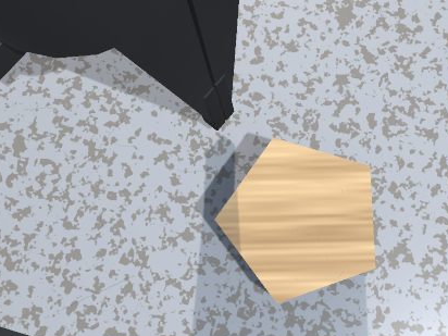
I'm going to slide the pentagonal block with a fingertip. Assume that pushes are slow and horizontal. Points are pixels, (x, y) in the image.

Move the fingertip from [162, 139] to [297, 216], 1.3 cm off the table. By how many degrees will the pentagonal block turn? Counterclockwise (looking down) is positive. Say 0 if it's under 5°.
0
